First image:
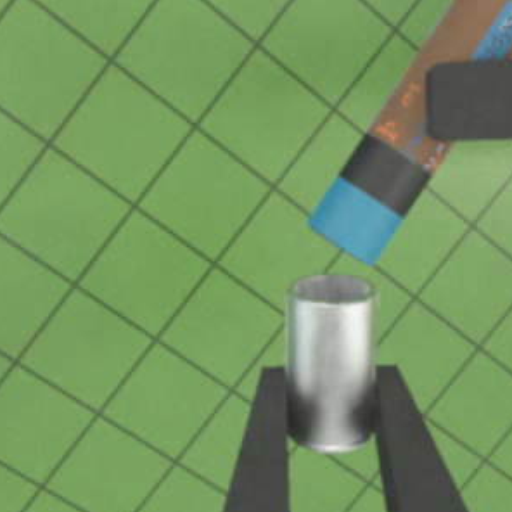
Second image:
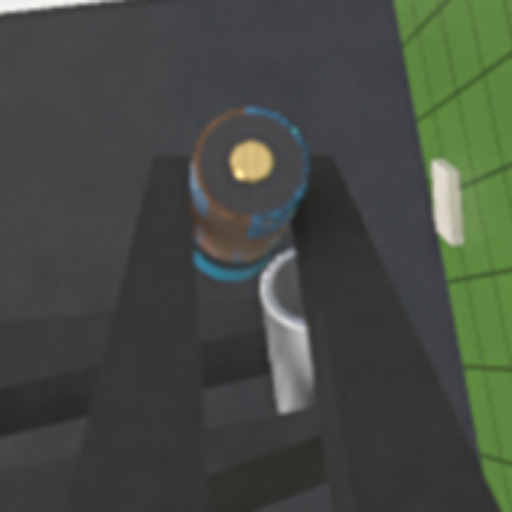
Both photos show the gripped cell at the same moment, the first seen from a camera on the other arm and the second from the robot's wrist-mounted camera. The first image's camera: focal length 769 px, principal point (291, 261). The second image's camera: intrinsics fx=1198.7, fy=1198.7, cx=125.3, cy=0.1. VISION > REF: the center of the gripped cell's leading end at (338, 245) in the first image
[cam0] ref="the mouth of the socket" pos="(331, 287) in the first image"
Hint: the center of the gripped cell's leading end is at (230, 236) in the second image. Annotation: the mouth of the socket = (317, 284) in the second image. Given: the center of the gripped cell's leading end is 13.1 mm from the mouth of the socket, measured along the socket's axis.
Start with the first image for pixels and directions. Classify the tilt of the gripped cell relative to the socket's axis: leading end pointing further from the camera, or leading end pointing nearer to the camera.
nearer
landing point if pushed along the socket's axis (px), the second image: (238, 290)
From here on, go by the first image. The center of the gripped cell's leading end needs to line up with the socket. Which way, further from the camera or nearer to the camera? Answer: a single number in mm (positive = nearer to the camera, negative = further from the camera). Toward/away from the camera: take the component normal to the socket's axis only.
-13.0
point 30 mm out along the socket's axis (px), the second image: (303, 151)
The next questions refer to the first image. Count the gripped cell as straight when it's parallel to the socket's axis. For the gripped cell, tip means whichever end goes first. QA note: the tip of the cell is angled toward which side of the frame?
Left
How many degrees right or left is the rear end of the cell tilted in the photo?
32.5° right.
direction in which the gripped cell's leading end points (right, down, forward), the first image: [-0.54, 0.83, 0.12]
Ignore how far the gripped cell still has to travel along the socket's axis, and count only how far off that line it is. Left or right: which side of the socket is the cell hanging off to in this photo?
right
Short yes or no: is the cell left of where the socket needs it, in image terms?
No
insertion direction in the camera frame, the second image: [0.16, 0.81, 0.57]
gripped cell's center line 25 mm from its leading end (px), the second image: (239, 204)
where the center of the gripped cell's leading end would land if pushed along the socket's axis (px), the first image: (337, 312)
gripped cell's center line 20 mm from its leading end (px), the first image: (400, 151)
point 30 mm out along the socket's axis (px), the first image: (333, 139)
